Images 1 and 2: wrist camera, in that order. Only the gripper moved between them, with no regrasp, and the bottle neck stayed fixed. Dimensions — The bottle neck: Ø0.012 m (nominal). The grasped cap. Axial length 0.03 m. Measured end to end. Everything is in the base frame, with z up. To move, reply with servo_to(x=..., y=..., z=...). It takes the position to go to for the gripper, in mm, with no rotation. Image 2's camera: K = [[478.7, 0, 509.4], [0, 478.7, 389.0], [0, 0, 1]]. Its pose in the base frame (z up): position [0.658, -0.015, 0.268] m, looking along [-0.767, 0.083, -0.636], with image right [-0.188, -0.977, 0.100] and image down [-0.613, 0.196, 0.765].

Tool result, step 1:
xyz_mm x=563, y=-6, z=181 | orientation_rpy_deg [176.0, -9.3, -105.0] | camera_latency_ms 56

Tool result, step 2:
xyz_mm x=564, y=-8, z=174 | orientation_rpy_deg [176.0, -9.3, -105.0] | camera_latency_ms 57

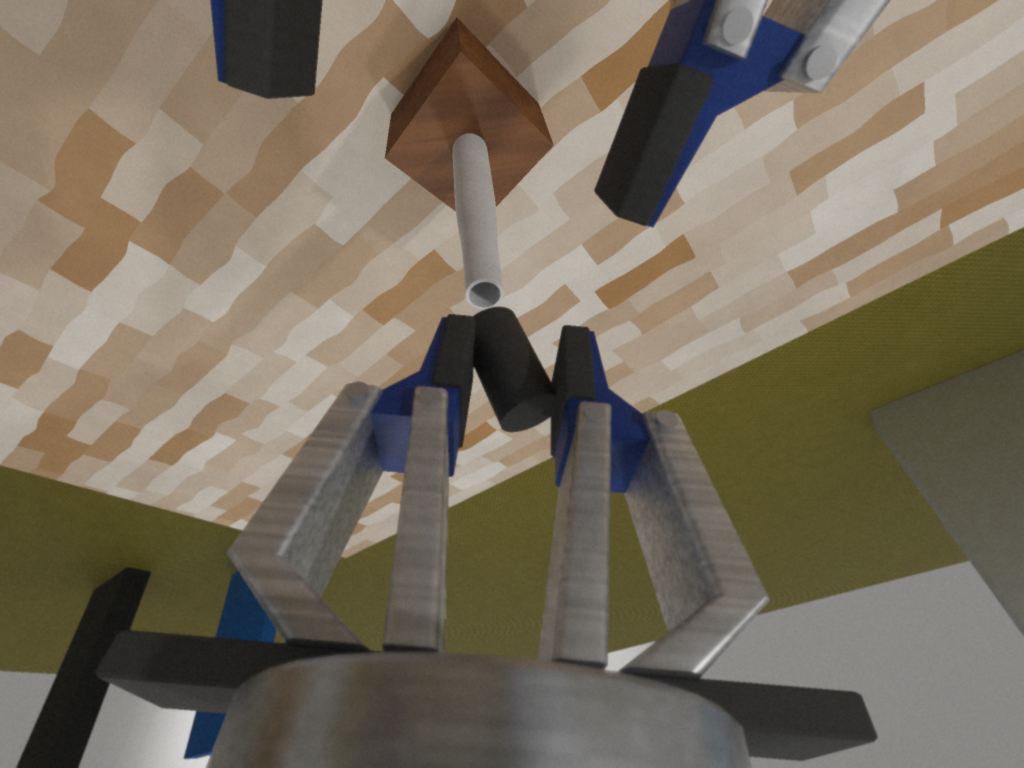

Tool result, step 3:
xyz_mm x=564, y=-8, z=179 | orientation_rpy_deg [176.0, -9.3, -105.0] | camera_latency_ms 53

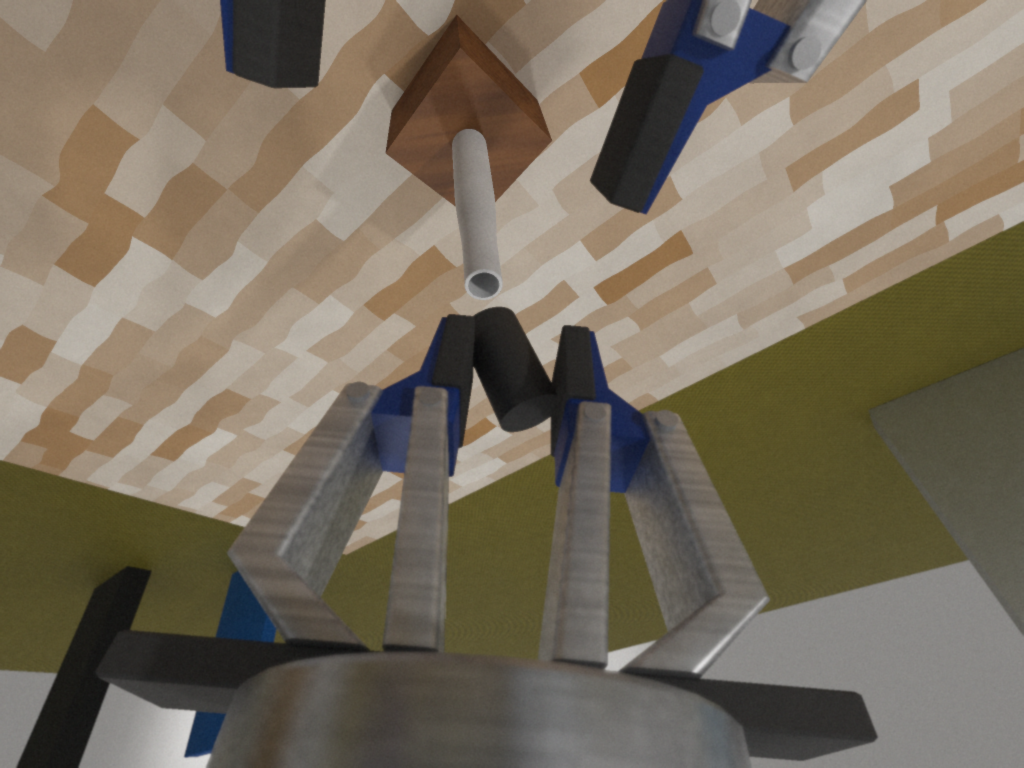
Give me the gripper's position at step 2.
x=564, y=-8, z=174

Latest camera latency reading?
53 ms

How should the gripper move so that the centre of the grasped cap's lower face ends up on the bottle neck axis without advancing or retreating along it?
servo_to(x=562, y=-8, z=179)
